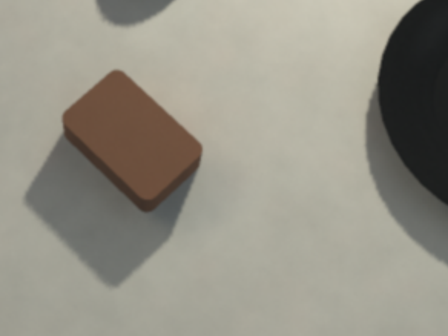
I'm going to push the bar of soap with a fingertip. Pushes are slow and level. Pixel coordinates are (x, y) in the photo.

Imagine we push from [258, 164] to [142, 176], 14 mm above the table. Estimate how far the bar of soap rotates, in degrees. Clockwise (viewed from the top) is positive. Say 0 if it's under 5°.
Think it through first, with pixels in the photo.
In the photo, it goes mostly left.
The center of mass is at [131, 140].
The push's line passes below the center of mass.
Pushing left, below the center of mass, turns it clockwise.
Answer: 22
